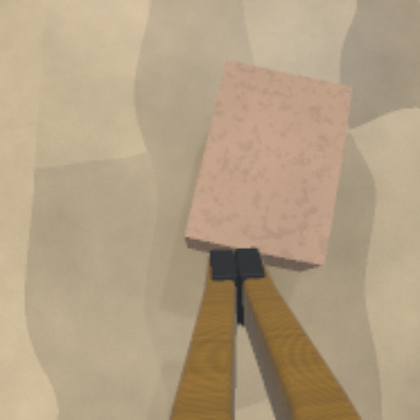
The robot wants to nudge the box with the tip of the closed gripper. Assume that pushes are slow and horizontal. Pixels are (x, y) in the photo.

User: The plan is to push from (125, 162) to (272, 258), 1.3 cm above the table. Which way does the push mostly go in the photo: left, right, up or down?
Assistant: right

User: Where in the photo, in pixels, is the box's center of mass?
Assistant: (266, 173)

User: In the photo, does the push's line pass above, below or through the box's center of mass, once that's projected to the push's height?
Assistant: Below it

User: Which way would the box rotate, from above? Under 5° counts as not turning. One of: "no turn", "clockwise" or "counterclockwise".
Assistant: counterclockwise
